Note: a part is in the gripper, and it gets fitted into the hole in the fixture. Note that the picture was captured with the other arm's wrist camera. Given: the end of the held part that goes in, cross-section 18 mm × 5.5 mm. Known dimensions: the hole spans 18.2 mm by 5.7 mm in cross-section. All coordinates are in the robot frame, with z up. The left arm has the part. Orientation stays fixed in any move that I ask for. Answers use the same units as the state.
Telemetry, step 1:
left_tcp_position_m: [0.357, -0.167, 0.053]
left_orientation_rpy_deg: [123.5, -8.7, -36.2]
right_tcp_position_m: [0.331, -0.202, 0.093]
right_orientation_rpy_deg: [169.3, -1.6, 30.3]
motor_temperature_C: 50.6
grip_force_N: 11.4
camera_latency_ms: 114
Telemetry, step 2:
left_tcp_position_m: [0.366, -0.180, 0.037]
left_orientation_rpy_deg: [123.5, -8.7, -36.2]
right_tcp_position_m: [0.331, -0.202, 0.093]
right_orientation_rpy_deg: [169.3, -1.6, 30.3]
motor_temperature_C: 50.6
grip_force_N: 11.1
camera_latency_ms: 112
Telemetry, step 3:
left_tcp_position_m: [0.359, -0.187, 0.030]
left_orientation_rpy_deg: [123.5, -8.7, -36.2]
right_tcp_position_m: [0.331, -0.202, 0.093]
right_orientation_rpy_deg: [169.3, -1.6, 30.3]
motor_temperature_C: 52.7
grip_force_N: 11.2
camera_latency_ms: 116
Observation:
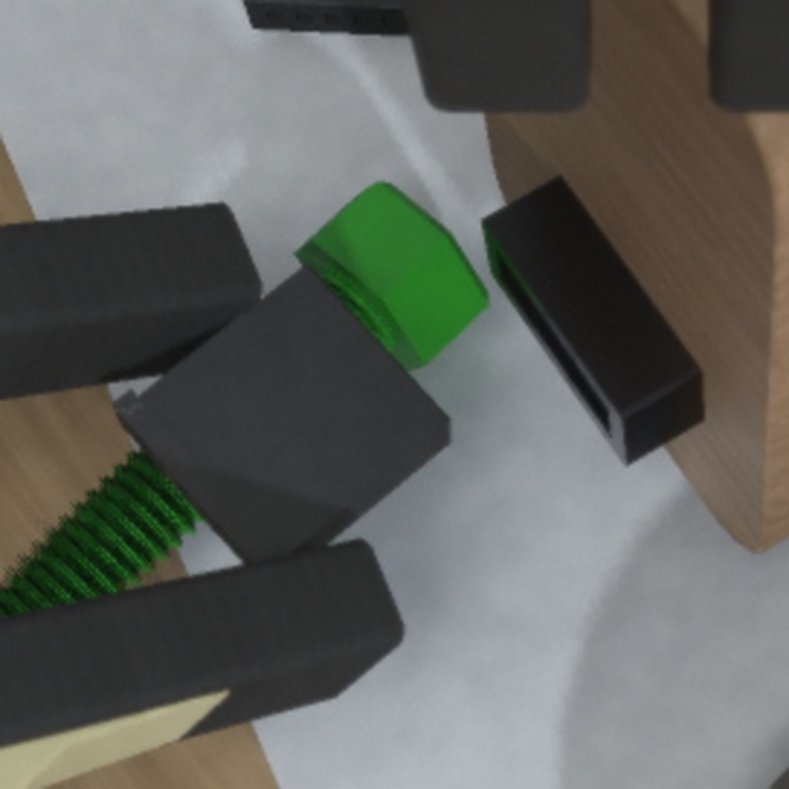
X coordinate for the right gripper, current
0.331
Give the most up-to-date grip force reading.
11.2 N
